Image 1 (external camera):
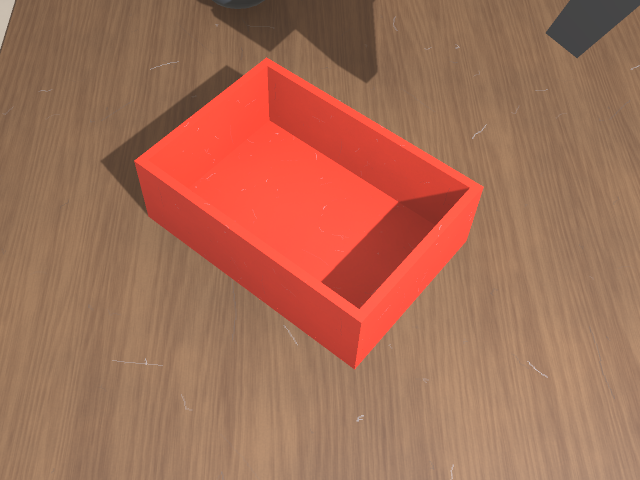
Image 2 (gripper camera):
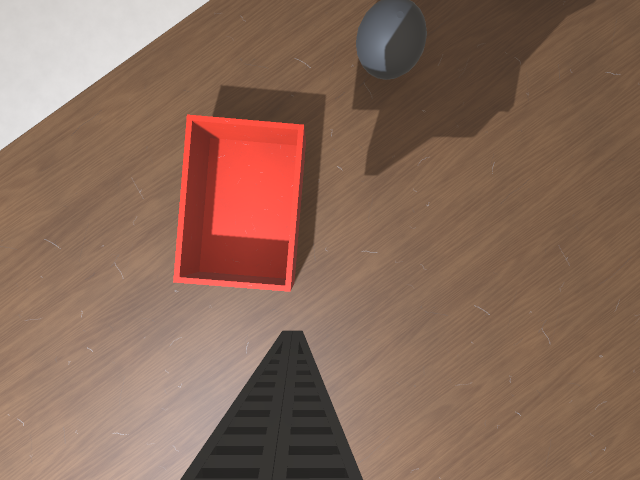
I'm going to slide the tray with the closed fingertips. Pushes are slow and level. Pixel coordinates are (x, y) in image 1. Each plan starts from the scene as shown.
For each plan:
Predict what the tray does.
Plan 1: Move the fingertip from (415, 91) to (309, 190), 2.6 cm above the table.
It slides along with almost no turn.
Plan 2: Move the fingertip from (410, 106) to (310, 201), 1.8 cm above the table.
It slides along with almost no turn.
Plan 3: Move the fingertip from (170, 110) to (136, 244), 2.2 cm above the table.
It slides, and turns counterclockwise by about 25° (seen from above).
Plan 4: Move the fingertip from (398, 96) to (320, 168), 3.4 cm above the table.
It slides along with almost no turn.
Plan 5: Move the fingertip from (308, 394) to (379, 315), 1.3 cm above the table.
It slides, and turns counterclockwise by about 20° (seen from above).
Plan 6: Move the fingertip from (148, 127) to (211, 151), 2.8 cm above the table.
It slides along with almost no turn.
